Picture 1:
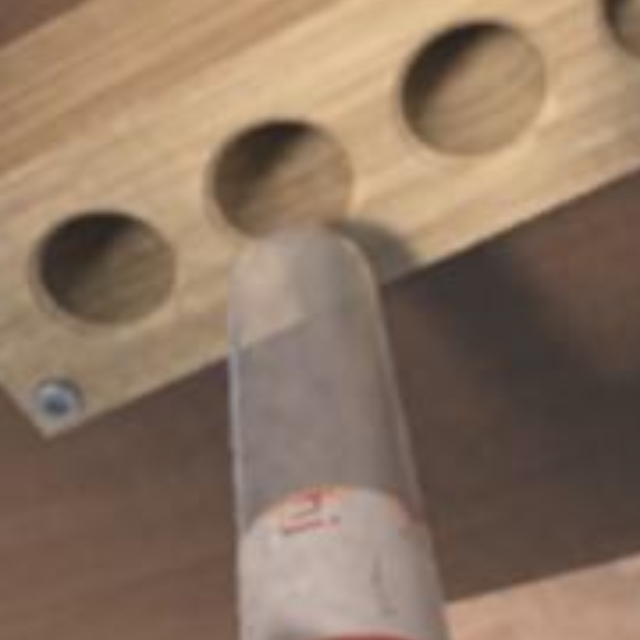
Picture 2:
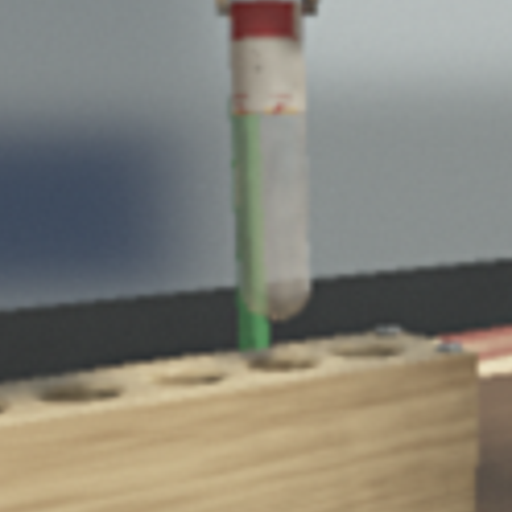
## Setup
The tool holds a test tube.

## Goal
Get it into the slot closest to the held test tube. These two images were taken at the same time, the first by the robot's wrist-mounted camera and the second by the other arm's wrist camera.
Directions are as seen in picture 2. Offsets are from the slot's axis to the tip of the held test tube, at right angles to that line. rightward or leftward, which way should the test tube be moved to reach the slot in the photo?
rightward

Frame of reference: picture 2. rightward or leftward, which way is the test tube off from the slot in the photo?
leftward

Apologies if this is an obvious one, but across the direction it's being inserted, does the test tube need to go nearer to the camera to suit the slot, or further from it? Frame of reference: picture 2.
nearer
